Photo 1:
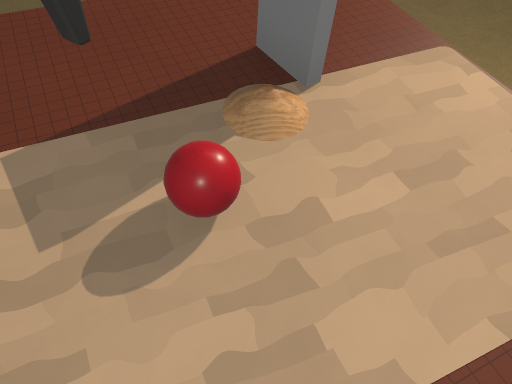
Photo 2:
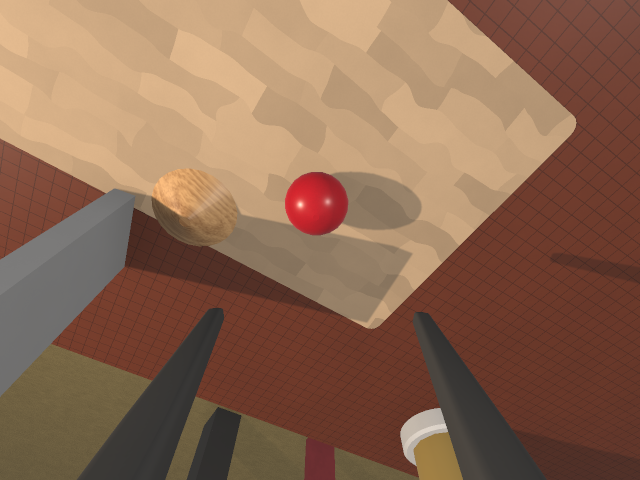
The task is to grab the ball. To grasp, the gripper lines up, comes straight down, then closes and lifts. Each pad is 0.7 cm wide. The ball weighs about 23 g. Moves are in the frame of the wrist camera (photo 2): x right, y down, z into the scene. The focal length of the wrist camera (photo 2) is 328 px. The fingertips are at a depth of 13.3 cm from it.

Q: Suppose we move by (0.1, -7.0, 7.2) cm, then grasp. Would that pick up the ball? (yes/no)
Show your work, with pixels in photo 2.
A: Open fingertips: (258, 175) and (382, 178)
Their height above the table: 2.6 cm
Way in: clear.
The fingers overlap it by 0.8 cm from their tips.
They only catch its edge, so the first finger pushes it aside.
Answer: no

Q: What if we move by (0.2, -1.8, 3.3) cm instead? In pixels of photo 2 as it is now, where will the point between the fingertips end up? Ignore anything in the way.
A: (323, 265)

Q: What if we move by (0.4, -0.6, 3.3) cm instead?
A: (326, 288)
